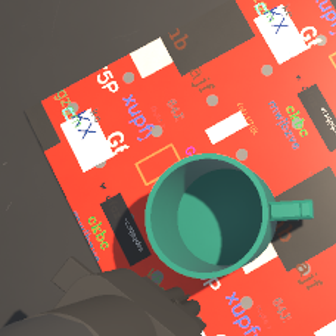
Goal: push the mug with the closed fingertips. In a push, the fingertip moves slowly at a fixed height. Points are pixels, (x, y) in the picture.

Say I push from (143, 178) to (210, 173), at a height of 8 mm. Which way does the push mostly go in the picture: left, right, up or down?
right

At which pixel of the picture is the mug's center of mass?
(226, 215)

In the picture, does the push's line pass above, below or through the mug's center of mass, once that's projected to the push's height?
Above it

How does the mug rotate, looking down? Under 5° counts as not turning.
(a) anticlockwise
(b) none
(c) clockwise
c
